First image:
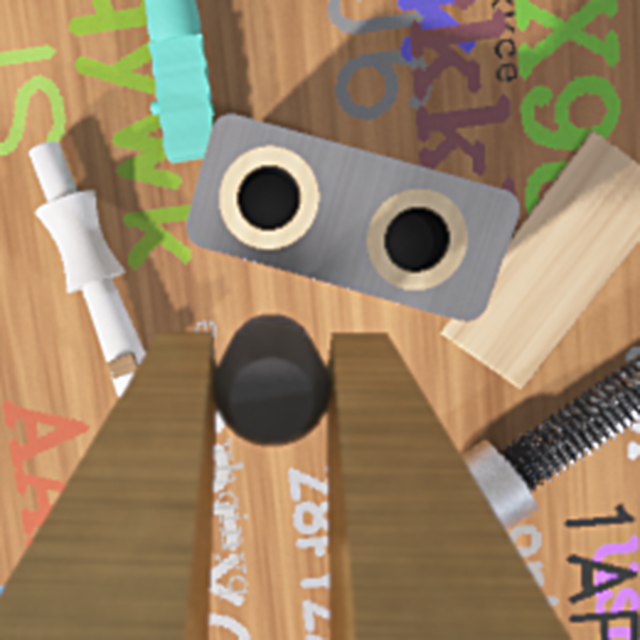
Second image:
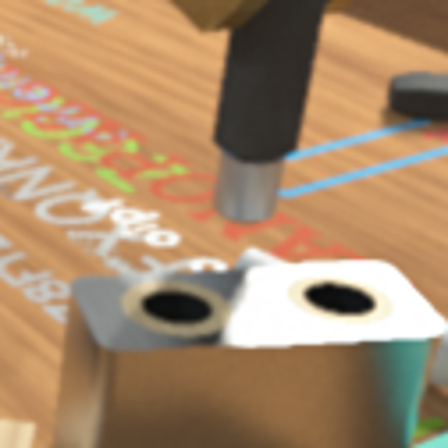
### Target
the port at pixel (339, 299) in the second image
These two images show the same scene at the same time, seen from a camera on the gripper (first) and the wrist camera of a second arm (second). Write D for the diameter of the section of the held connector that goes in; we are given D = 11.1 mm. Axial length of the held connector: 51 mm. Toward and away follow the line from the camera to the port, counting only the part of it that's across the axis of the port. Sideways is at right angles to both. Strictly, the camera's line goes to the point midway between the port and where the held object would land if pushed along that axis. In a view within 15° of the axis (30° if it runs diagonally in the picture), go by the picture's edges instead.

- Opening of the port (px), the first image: [268, 198]
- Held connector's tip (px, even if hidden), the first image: [271, 348]
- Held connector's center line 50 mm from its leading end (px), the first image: [271, 398]
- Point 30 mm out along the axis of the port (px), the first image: [267, 177]
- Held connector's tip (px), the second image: [241, 215]
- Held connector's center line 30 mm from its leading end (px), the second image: [270, 53]
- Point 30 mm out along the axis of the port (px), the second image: [380, 128]
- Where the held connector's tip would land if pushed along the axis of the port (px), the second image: [239, 230]
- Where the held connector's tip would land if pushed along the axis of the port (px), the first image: [271, 346]

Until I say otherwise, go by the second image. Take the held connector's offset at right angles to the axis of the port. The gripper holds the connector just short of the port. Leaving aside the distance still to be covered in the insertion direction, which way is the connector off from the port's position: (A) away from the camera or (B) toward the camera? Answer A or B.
A

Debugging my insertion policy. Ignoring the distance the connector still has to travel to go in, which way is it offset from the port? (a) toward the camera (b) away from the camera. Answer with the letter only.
b

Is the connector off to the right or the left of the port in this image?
The left

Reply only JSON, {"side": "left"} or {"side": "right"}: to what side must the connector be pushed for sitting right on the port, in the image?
{"side": "right"}
